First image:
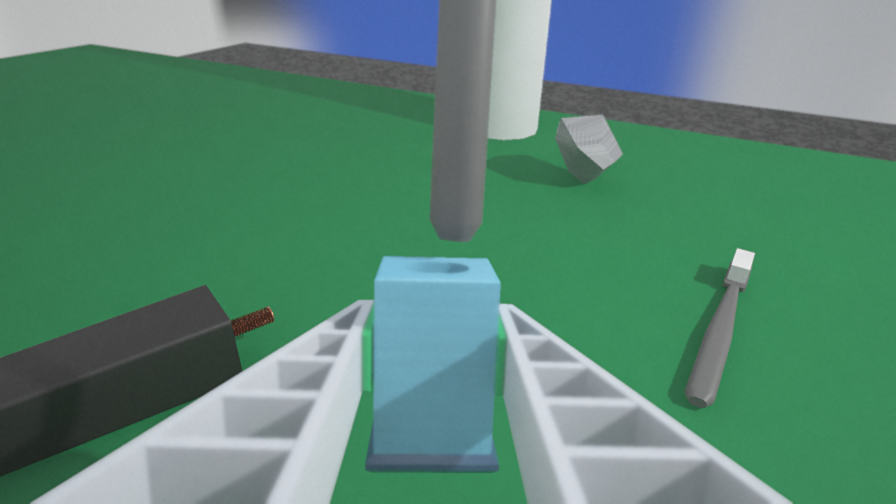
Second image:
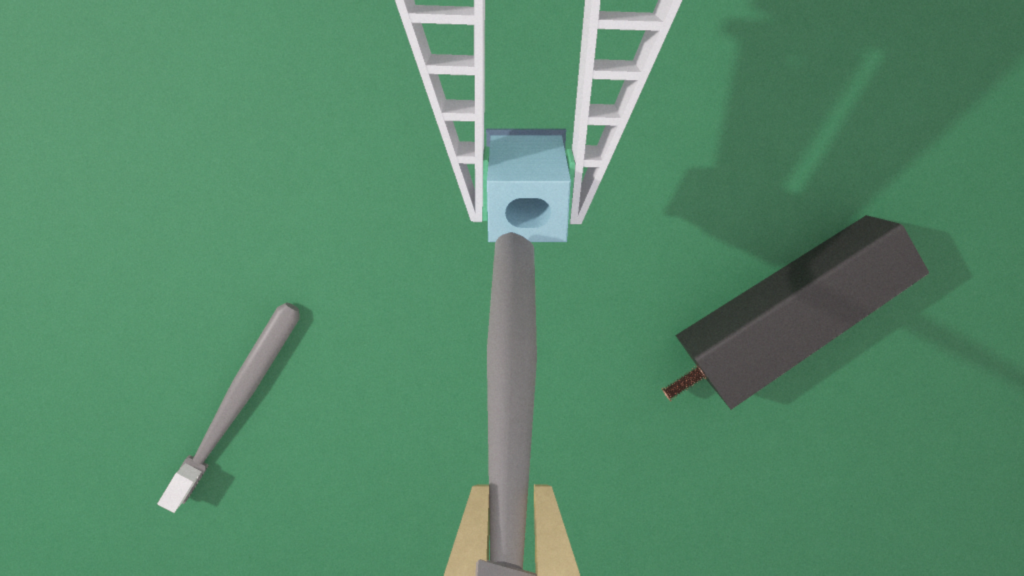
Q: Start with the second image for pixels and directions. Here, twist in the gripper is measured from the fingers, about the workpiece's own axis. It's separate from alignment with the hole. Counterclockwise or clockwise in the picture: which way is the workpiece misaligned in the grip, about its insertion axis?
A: clockwise
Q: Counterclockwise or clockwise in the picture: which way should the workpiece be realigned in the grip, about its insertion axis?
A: counterclockwise
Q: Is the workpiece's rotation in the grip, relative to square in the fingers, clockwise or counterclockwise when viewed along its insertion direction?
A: Clockwise
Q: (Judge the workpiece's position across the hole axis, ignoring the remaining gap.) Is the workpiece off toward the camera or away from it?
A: away
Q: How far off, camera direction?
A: 6.3 mm too far from the camera.
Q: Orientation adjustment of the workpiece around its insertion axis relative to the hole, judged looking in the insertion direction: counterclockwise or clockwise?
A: counterclockwise
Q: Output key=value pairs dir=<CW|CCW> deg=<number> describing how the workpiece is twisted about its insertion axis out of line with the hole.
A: dir=CW deg=25.4
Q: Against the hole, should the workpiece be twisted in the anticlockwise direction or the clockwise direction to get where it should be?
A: anticlockwise
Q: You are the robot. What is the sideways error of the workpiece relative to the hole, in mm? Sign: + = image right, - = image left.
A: -4.1 mm
